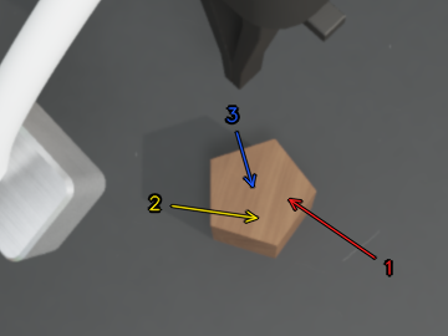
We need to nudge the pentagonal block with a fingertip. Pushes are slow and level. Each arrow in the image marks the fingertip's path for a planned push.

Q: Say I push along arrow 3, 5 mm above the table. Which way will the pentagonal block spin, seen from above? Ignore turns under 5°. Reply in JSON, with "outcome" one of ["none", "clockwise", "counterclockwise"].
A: {"outcome": "none"}
